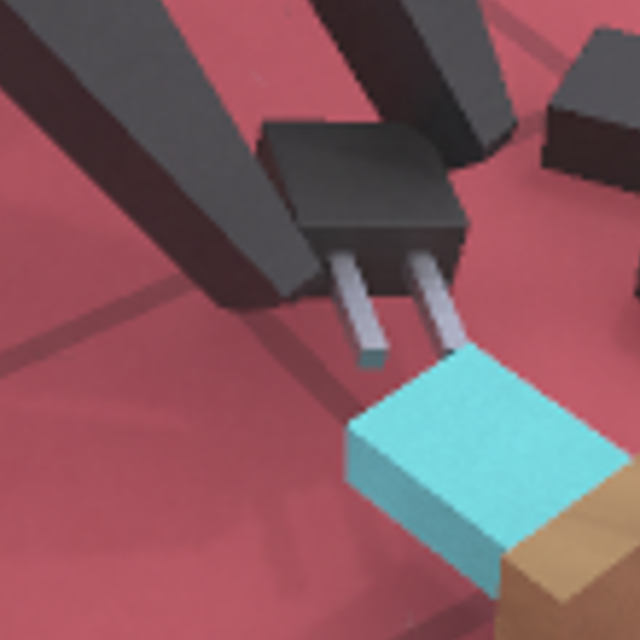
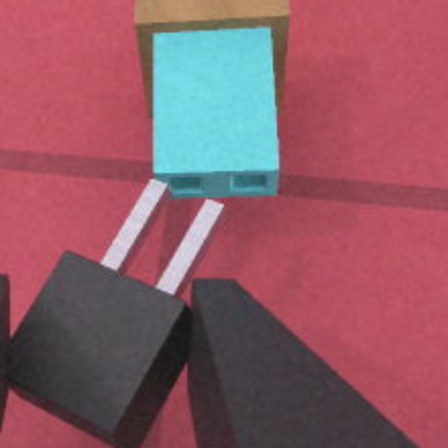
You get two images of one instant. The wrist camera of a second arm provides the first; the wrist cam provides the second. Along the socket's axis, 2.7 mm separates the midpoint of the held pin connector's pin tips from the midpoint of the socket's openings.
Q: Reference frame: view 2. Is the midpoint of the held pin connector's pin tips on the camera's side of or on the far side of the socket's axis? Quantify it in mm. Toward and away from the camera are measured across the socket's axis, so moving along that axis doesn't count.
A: camera's side, 2 mm
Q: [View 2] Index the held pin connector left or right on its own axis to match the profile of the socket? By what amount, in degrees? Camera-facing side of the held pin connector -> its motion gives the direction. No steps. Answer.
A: right, 12°
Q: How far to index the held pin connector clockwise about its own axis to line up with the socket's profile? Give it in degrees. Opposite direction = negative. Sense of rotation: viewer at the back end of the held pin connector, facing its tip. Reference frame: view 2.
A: 12
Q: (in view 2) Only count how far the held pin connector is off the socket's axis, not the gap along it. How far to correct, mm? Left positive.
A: -3 mm
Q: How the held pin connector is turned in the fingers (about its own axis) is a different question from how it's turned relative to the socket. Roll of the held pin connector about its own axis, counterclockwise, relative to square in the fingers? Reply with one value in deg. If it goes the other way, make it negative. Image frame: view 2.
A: 20
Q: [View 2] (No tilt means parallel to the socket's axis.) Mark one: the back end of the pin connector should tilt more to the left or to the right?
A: right
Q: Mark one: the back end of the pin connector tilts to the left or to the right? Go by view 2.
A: left
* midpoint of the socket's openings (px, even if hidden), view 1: (408, 411)
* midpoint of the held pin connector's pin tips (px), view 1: (414, 358)
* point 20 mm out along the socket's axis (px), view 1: (262, 302)
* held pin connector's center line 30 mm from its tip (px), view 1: (336, 162)
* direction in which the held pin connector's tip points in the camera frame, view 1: [0.22, 0.71, -0.67]
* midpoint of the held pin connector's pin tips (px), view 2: (189, 196)
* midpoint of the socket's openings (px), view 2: (216, 184)
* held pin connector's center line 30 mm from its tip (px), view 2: (66, 407)
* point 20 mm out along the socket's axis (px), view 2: (221, 335)
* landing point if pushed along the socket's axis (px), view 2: (188, 176)
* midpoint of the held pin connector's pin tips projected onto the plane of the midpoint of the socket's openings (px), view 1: (435, 373)
